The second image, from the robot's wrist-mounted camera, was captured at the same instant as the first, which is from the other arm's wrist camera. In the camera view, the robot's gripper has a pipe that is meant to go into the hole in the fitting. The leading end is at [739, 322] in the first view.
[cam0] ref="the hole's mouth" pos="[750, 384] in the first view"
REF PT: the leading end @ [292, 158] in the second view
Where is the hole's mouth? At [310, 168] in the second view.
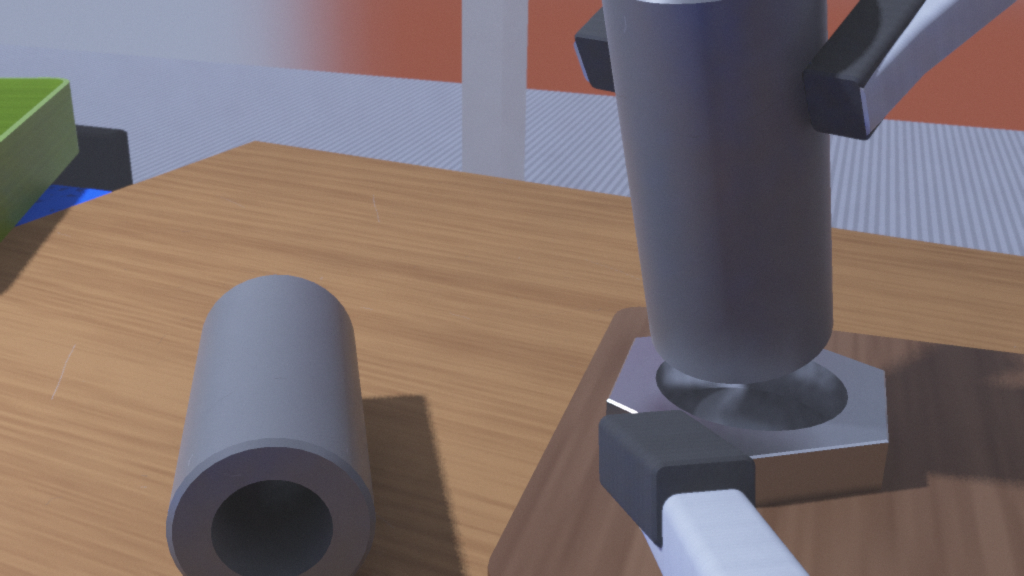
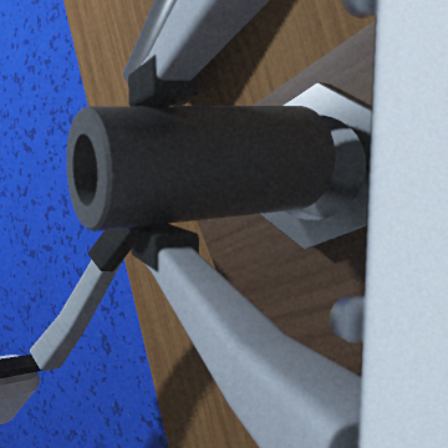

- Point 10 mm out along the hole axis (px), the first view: [755, 341]
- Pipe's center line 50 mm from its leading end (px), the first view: [722, 115]
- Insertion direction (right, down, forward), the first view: [-0.02, 0.93, 0.37]
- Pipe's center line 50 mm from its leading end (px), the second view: [175, 165]
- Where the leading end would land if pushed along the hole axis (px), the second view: [309, 158]
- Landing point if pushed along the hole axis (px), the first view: [734, 378]

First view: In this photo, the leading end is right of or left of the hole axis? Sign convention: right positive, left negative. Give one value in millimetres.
-3.5

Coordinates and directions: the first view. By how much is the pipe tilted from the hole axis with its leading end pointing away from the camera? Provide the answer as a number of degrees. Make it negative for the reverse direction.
+17.0

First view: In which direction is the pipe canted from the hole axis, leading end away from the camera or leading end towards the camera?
Away

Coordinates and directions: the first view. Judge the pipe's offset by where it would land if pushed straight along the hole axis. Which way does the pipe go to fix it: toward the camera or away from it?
Toward the camera, 1.6 mm.

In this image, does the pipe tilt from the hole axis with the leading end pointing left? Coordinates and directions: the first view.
No

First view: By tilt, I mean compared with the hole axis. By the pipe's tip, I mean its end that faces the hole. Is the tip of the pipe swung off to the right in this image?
Yes.
